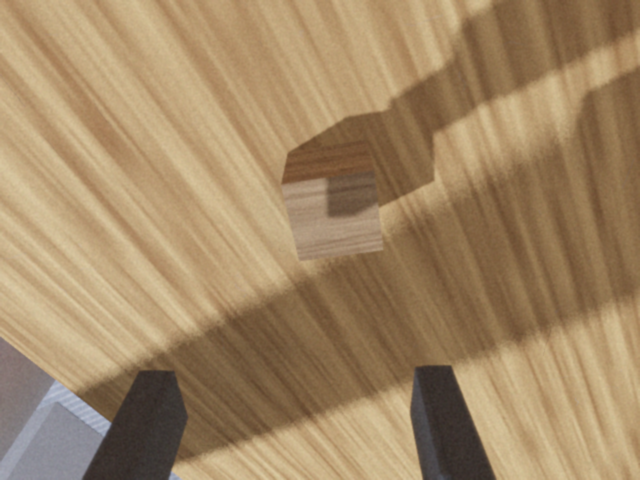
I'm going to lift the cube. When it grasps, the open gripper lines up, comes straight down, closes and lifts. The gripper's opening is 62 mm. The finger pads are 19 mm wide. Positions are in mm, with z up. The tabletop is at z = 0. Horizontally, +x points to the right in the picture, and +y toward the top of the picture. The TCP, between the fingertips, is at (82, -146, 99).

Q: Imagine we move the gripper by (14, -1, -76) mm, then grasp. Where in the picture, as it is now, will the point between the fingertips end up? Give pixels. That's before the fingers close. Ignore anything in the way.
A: (338, 245)

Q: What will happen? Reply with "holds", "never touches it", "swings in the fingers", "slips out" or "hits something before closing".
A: holds
